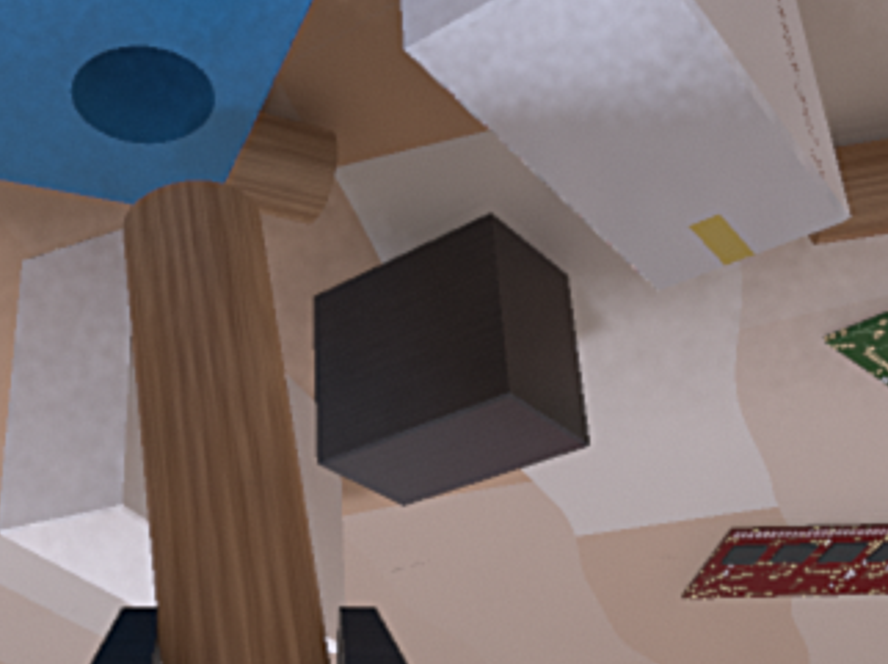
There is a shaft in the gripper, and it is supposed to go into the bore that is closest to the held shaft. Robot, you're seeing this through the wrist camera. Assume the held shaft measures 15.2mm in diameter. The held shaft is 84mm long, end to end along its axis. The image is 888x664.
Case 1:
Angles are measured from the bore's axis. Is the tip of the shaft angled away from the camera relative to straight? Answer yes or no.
yes
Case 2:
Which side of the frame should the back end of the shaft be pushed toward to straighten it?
Left
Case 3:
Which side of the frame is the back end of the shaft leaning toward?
Right
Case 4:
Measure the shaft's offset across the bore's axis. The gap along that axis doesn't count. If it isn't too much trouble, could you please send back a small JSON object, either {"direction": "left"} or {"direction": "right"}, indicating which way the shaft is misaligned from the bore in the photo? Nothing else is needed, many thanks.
{"direction": "right"}
